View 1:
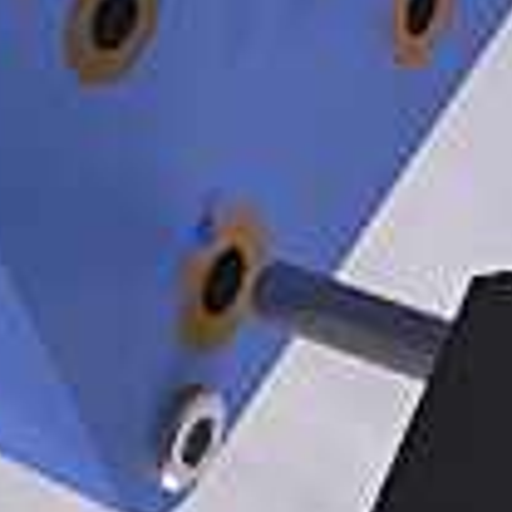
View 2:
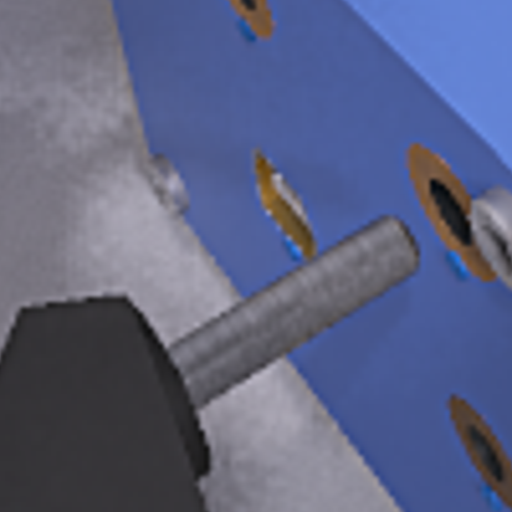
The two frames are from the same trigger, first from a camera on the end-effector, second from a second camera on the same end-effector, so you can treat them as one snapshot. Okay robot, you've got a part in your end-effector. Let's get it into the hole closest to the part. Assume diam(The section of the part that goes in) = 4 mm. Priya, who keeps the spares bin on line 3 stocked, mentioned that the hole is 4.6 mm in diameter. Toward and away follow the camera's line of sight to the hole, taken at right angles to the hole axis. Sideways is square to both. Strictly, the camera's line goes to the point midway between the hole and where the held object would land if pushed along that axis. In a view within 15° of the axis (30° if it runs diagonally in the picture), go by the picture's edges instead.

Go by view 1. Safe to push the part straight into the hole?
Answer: Yes. It's lined up and straight, so guide it straight in.
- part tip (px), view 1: [263, 288]
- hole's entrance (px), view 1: [223, 281]
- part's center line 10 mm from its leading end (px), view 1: [383, 331]
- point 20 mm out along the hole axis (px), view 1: [462, 376]
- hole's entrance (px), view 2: [451, 212]
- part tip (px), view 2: [407, 238]
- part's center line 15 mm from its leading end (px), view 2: [211, 360]
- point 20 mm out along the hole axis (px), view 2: [195, 381]
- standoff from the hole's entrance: 3.4 mm
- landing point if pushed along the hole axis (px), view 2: [448, 211]
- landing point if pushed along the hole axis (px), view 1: [225, 273]

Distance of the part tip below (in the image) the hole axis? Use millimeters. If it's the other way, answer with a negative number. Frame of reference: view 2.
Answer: -0.1
